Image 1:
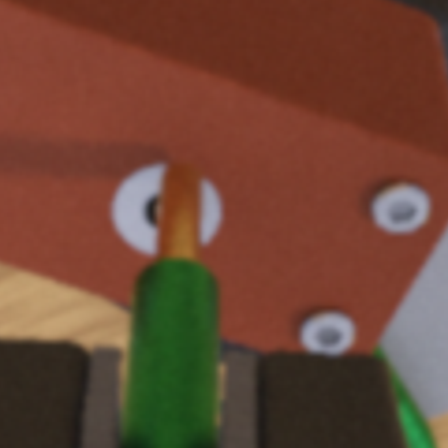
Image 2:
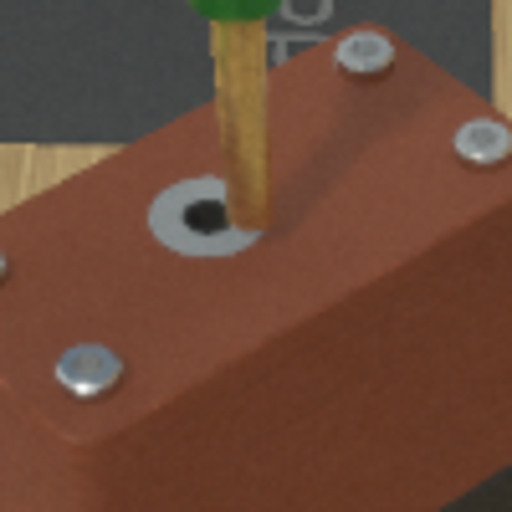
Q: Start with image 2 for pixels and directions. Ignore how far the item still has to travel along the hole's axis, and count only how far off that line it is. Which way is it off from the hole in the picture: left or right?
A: Right
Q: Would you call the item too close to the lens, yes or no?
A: Yes
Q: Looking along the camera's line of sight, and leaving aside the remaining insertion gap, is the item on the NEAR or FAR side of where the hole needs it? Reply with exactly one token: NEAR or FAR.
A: NEAR
